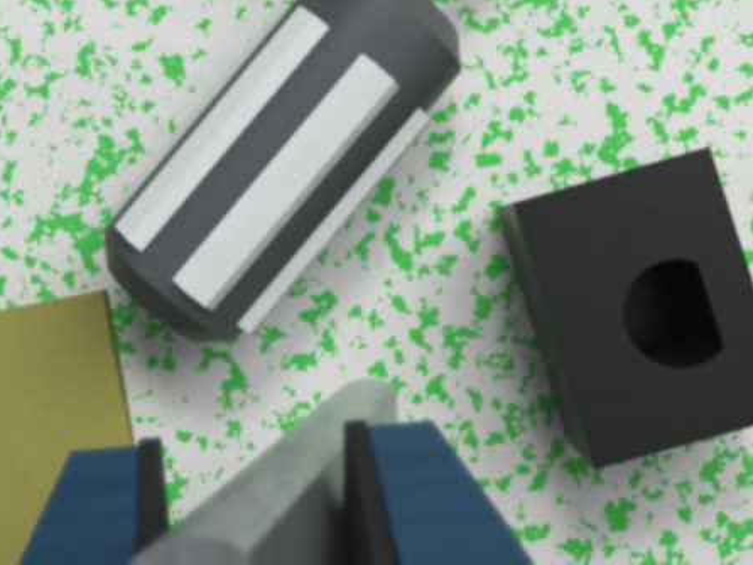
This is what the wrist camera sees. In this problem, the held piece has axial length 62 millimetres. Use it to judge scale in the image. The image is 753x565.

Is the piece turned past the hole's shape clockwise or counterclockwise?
clockwise
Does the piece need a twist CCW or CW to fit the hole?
It needs a 12° twist CCW.
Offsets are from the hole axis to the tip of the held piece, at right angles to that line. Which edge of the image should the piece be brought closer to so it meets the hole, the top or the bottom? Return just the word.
top
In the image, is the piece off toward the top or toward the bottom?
Bottom
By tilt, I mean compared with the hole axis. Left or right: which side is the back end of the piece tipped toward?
Left
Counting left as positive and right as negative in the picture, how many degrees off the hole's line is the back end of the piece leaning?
8°
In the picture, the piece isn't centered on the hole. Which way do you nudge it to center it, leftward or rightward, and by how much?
Rightward, 33.3 mm
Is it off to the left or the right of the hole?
left
